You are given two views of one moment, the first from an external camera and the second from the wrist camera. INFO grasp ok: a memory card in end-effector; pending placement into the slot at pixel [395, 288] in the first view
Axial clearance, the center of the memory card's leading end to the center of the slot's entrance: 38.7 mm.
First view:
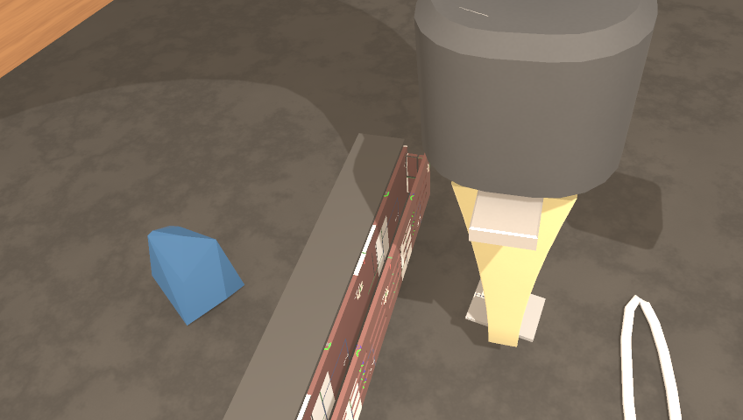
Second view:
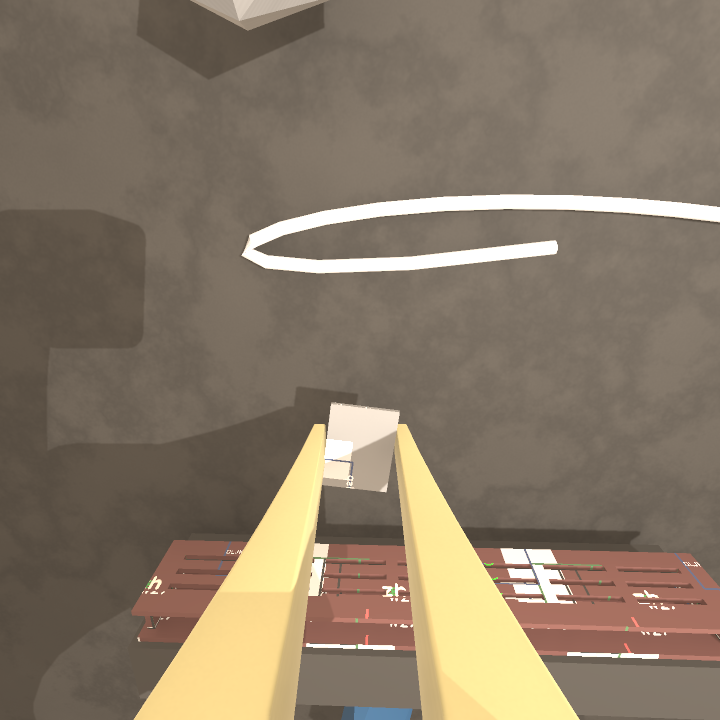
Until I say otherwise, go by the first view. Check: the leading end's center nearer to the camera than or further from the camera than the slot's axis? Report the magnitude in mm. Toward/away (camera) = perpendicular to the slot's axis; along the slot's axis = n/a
Nearer, 2.9 mm

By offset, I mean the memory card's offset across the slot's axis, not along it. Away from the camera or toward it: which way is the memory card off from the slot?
toward

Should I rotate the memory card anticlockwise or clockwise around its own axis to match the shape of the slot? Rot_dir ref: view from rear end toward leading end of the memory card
Clockwise

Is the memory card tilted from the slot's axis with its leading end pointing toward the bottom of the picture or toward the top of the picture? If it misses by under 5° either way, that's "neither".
Up

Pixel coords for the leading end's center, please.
[473, 297]

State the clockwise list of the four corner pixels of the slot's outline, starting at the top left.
[401, 268], [401, 271], [389, 309], [389, 306]

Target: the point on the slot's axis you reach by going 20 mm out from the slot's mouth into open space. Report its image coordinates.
[434, 295]

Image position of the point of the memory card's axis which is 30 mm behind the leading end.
[535, 318]

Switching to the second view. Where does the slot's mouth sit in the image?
[355, 561]

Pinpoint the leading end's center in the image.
[353, 487]

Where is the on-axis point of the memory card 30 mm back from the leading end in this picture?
[364, 412]

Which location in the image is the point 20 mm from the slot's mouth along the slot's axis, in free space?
[355, 521]

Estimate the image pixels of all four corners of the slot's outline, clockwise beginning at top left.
[326, 558], [385, 560], [386, 565], [325, 563]

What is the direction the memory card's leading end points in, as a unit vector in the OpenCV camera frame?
[-0.13, 0.95, 0.28]

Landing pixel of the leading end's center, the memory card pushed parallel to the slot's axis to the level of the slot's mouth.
[354, 569]

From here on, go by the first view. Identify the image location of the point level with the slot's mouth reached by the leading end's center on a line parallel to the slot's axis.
[395, 283]
